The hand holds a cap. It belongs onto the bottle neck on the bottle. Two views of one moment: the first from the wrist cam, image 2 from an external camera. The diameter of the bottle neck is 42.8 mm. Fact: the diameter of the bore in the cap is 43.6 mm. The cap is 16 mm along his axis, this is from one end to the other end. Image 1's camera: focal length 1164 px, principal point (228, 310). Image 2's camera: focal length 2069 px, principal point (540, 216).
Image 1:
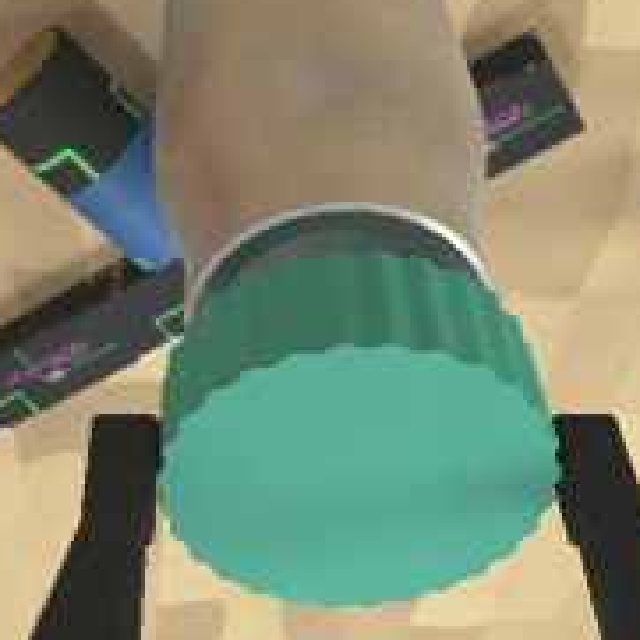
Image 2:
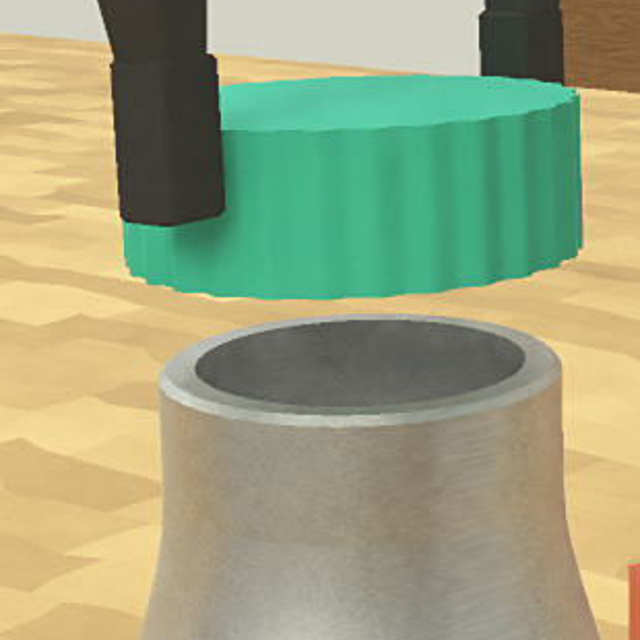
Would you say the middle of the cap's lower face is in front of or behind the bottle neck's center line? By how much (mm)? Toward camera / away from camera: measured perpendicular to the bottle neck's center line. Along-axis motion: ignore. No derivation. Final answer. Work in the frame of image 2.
0 mm
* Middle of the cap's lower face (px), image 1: (346, 394)
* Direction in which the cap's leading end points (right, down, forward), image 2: [0.03, 0.98, 0.17]
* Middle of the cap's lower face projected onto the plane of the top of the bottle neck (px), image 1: (339, 335)
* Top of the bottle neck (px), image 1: (339, 333)
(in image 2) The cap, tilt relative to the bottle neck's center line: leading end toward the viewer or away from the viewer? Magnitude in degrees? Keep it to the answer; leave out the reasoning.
Toward, 1°
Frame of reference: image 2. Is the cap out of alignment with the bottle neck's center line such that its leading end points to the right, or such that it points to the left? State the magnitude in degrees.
Right, 1°
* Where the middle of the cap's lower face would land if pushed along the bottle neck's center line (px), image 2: (359, 359)
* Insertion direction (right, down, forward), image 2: [0.01, 0.98, 0.20]
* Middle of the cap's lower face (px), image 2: (356, 251)
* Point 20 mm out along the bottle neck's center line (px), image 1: (352, 439)
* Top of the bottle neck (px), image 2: (361, 359)
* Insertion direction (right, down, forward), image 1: [-0.01, -0.64, 0.77]
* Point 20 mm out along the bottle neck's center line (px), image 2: (356, 174)
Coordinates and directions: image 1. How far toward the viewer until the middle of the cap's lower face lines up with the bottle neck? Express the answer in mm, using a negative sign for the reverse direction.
0
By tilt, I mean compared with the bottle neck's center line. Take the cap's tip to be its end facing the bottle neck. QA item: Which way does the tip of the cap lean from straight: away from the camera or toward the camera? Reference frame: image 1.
The tip leans 2° toward the camera.
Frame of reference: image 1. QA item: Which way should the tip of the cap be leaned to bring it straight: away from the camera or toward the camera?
The tip should be leaned 2° away from the camera.
